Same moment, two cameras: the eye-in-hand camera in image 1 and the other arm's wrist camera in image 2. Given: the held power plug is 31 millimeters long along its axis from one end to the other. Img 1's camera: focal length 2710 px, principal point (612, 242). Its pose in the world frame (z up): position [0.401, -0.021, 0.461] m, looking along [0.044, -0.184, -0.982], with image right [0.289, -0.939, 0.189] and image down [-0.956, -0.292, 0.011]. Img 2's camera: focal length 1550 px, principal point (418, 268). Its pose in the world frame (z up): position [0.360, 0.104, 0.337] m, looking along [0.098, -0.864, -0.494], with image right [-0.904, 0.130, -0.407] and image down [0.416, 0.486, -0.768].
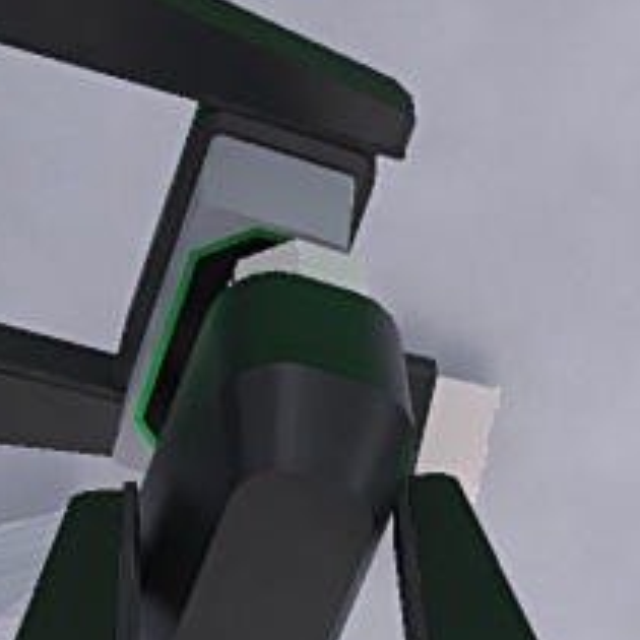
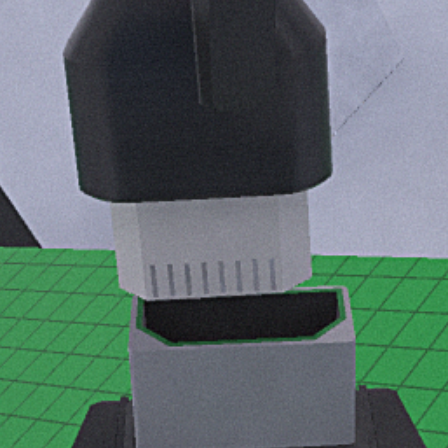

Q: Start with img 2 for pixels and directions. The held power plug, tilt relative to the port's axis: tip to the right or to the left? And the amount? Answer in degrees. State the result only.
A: 2 deg right
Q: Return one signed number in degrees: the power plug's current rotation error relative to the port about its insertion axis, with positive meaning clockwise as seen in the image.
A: 2
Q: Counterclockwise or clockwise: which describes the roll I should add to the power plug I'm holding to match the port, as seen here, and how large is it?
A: Counterclockwise, 2°.
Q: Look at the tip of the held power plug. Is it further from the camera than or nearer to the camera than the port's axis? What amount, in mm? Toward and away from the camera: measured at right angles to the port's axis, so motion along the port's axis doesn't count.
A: 2.0 mm further
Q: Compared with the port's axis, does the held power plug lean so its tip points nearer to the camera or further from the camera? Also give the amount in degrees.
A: 5 deg nearer
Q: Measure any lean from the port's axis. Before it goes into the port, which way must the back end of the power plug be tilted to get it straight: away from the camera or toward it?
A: The back end must be tilted 5° toward the camera.
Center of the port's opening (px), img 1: (228, 357)
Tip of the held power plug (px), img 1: (261, 358)
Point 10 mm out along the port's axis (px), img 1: (216, 423)
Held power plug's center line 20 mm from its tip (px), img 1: (267, 498)
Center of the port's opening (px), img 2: (241, 317)
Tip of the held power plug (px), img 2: (216, 280)
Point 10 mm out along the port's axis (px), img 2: (238, 230)
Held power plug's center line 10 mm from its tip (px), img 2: (208, 189)
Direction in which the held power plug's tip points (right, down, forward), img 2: [0.02, 0.91, 0.42]
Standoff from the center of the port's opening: 3.3 mm
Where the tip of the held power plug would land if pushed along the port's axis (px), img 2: (217, 308)
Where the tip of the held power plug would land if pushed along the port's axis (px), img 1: (264, 337)
